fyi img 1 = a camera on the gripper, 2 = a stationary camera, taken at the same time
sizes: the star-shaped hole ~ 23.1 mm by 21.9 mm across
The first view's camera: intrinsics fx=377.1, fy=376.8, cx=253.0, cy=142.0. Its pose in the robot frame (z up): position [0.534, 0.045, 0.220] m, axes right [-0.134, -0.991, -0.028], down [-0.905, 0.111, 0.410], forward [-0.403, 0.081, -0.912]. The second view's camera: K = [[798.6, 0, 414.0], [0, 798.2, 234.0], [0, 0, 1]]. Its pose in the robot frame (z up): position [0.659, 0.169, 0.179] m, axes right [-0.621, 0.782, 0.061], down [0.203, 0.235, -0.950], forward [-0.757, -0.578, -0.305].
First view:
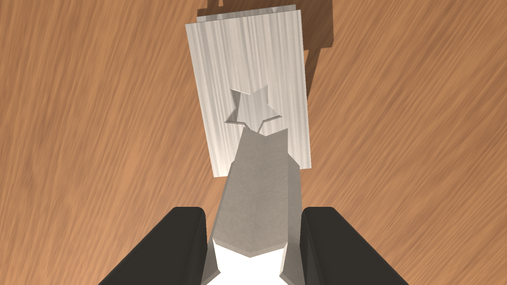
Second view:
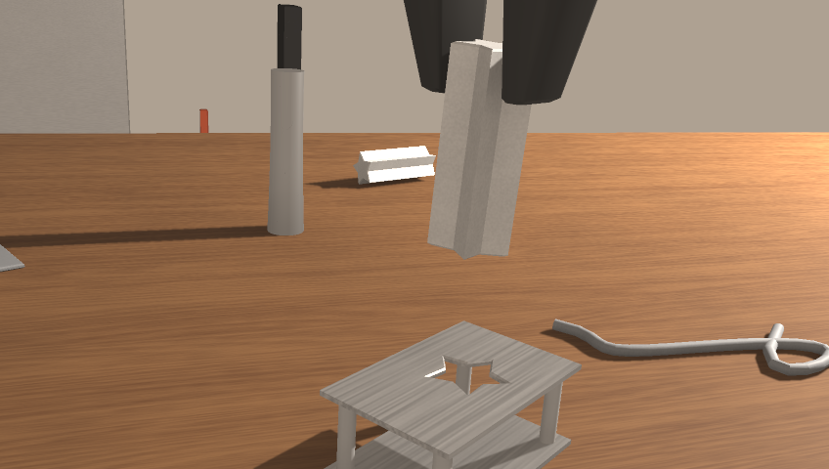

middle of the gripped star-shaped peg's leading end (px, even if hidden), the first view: (265, 153)
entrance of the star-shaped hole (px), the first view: (252, 110)
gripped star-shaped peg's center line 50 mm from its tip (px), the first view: (252, 259)
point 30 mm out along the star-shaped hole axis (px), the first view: (249, 139)
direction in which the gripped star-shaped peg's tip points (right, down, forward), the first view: [0.08, -0.42, 0.91]
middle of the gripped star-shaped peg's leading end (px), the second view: (468, 246)
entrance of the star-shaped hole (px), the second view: (467, 373)
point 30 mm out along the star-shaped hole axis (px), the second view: (476, 276)
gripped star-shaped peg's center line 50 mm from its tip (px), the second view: (493, 68)
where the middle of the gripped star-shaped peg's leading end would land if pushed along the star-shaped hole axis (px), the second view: (458, 364)
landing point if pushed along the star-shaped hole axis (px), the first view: (265, 115)
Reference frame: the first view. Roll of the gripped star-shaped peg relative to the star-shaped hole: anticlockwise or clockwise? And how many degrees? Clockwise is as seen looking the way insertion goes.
clockwise, 7.0°
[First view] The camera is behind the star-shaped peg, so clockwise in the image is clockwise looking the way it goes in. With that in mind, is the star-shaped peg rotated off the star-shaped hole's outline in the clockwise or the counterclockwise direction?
It's rotated off in the clockwise direction.
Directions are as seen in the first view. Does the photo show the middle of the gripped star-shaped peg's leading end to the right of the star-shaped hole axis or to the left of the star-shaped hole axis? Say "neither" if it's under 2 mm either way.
right
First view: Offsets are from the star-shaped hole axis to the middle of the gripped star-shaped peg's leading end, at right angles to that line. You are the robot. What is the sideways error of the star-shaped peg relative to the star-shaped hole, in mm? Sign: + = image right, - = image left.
+5.6 mm
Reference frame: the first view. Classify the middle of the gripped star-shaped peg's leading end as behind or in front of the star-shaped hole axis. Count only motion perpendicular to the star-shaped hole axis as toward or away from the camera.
behind
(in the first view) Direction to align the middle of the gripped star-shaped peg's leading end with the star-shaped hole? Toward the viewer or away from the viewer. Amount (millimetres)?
toward, 1.7 mm
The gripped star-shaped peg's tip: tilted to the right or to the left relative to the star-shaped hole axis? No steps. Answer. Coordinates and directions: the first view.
right
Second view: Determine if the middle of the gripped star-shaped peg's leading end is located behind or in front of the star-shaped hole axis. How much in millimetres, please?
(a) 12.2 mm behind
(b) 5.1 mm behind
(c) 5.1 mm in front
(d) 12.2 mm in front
b
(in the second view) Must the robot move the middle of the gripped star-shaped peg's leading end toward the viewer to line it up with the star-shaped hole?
yes
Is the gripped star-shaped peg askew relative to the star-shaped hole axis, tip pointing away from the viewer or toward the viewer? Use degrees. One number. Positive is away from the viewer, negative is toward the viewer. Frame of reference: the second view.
1.7
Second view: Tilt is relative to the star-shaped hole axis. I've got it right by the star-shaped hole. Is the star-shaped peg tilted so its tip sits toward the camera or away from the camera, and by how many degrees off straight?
Tip away from the camera, 1.7°
